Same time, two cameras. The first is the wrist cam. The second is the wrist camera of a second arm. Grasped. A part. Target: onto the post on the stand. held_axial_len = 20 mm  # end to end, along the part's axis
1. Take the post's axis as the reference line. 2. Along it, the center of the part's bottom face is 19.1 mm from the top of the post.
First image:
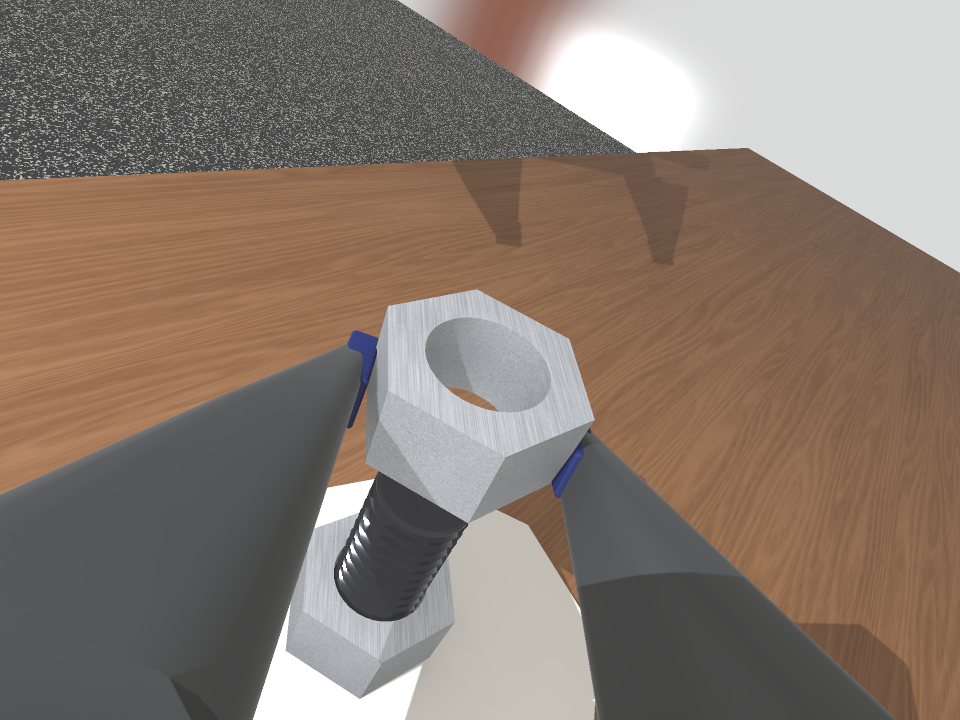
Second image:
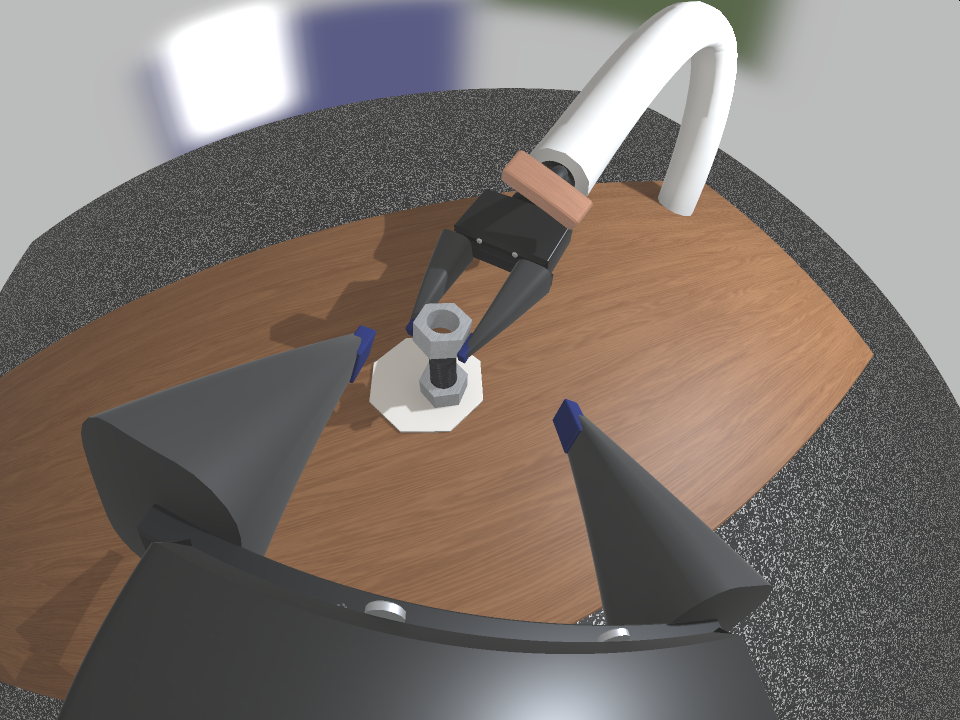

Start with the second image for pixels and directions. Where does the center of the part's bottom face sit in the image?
(441, 339)

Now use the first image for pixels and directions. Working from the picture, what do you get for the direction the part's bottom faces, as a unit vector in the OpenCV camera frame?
[-0.31, 0.70, 0.64]

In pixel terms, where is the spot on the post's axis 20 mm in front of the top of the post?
(459, 430)

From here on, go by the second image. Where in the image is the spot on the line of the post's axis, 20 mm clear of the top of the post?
(441, 337)

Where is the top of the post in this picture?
(442, 353)

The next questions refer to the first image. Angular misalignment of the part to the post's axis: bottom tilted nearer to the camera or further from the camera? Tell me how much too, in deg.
Further, 6°

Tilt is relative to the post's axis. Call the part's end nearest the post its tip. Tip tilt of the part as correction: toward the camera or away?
As correction, the tip should be tilted 6° toward the camera.

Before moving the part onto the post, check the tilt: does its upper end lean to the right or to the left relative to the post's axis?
Left

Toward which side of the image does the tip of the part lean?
Right

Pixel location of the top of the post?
(427, 490)

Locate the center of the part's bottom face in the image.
(457, 430)

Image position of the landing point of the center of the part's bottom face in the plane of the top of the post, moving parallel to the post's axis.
(427, 486)

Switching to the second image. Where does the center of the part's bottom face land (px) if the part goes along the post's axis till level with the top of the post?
(441, 354)

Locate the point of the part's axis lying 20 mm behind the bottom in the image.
(443, 321)

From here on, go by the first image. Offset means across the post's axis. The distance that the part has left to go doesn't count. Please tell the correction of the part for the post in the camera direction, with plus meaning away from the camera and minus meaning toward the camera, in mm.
-1.0 mm

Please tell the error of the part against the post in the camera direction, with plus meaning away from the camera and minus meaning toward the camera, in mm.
+1.0 mm

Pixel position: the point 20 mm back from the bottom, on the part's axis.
(488, 363)

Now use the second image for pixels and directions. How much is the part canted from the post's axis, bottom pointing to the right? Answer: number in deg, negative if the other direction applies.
-6

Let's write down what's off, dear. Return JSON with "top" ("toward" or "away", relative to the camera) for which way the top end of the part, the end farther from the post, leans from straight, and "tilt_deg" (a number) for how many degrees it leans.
{"top": "away", "tilt_deg": 2}

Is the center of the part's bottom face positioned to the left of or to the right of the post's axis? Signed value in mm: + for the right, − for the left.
-0.6

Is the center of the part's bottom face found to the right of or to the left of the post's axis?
Left
